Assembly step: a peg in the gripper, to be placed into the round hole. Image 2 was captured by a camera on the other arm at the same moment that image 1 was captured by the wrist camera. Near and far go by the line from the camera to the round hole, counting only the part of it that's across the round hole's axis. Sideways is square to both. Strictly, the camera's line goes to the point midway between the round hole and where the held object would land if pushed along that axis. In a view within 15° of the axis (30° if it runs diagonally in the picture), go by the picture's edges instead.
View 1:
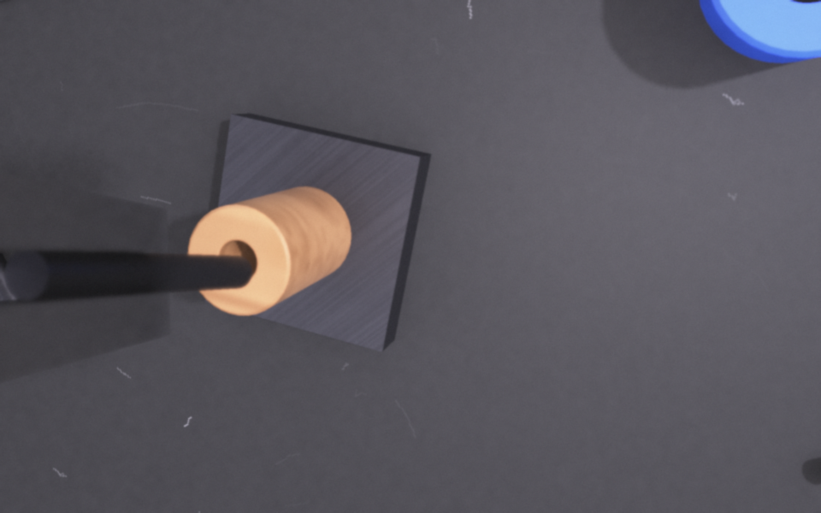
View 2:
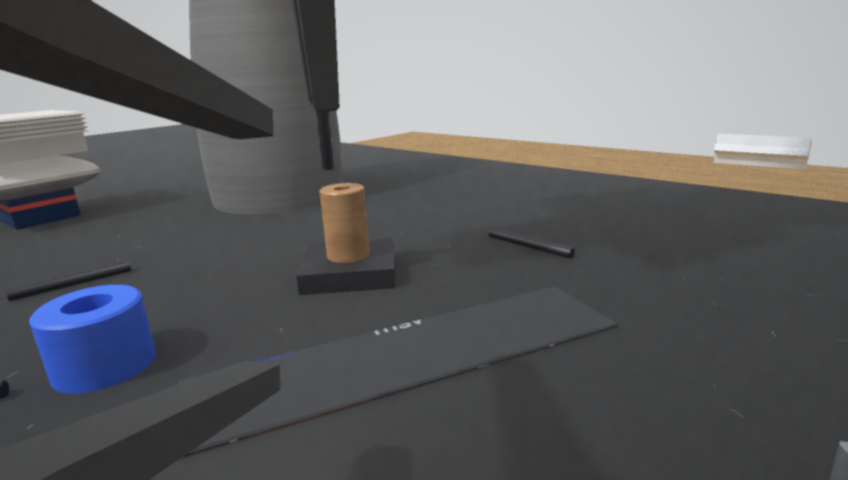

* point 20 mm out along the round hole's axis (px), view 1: (160, 292)
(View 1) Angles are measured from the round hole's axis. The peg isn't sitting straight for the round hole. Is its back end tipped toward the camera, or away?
Toward
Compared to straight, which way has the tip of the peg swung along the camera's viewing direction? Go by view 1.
Away from the camera
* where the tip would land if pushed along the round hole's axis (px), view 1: (262, 261)
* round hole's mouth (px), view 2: (341, 188)
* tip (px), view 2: (328, 167)
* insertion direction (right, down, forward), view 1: [0.26, -0.18, 0.95]
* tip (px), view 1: (237, 272)
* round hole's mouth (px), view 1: (236, 261)
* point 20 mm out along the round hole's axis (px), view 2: (336, 132)
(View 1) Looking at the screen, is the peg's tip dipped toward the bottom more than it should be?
Yes
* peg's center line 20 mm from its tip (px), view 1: (155, 273)
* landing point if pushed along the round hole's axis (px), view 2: (330, 189)
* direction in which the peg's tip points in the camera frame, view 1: [0.25, 0.01, 0.97]
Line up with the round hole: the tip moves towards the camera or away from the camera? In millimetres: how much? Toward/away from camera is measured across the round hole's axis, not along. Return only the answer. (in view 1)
3.8 mm away
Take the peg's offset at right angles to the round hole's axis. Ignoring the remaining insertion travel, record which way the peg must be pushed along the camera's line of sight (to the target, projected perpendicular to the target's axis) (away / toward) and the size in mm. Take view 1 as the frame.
Away, 3.8 mm
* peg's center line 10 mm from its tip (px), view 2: (325, 141)
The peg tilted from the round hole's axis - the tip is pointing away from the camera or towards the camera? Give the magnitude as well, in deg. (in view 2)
11° away
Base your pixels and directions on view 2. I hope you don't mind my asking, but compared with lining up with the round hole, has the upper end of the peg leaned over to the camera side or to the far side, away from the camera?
Camera side
